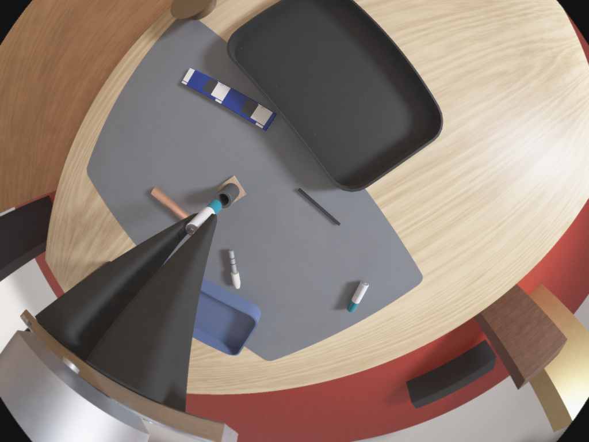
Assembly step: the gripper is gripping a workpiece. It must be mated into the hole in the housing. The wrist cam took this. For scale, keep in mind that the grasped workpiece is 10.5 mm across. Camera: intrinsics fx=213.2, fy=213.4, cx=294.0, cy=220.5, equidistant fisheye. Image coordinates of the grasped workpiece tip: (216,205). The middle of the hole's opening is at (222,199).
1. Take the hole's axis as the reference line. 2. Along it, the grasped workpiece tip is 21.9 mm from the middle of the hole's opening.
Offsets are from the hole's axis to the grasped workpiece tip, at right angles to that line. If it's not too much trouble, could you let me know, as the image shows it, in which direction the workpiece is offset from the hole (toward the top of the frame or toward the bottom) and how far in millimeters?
Toward the top of the frame, 2.9 mm
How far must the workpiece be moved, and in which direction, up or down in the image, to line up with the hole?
2.9 mm down
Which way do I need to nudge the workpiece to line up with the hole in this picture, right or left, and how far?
Left, 2.2 mm
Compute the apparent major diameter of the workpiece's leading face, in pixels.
12 px
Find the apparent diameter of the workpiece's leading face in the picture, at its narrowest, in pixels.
10 px
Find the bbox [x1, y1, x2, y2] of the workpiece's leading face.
[210, 199, 221, 211]
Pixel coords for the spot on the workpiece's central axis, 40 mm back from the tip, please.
(195,227)
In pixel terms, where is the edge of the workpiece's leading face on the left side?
(210,205)
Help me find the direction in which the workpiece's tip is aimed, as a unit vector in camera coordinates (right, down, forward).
[0.04, -0.43, 0.90]
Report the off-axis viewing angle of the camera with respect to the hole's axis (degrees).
29 degrees
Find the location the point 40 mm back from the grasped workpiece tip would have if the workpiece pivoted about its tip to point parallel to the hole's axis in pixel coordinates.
(195,227)
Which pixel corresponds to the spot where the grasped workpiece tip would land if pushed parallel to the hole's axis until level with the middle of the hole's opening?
(224,196)
